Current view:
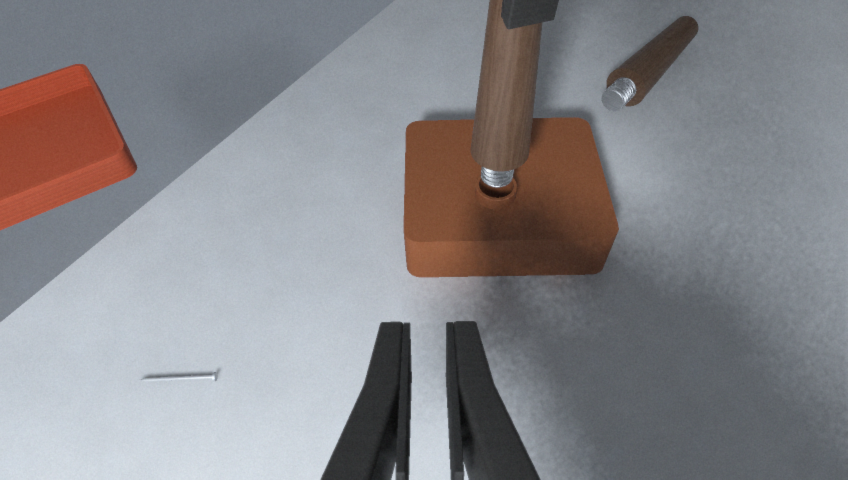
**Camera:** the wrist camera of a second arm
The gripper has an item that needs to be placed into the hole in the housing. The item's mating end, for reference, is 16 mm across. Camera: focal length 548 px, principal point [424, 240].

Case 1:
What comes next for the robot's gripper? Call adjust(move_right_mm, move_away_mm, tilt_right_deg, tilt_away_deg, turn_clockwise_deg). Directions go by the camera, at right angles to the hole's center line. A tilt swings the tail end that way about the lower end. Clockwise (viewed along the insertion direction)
adjust(0.3, 1.8, 0, 0, 0)
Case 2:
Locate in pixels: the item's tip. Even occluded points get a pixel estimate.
[496, 176]
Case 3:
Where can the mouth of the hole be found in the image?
[496, 184]
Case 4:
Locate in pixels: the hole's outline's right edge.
[513, 186]
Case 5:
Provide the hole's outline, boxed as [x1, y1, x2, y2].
[479, 172, 513, 197]
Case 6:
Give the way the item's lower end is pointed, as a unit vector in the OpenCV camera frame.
[0.02, 0.61, 0.79]
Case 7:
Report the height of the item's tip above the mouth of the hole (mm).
7.7
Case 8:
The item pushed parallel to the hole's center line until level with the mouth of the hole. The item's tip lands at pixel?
[495, 187]
